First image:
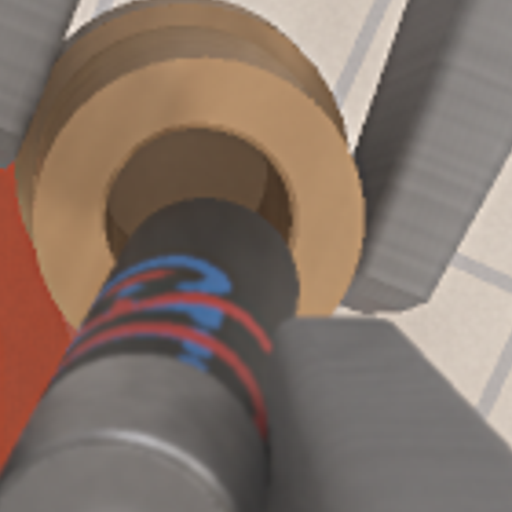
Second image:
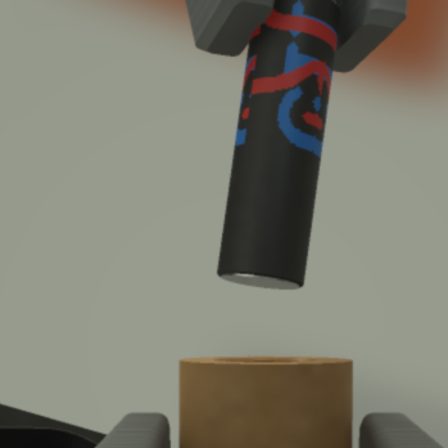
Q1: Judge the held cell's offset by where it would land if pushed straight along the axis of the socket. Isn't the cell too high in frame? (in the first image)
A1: No

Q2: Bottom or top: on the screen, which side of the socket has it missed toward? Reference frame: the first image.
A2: bottom

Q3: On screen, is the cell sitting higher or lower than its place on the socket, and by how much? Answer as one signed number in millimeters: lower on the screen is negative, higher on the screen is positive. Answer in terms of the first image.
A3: -1.9 mm

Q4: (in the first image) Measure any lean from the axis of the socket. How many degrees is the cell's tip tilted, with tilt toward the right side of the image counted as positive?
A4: 9°

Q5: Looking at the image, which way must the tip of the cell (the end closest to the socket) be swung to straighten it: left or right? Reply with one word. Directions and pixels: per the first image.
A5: left

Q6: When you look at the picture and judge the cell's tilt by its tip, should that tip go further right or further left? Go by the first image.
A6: The tip should go further left.
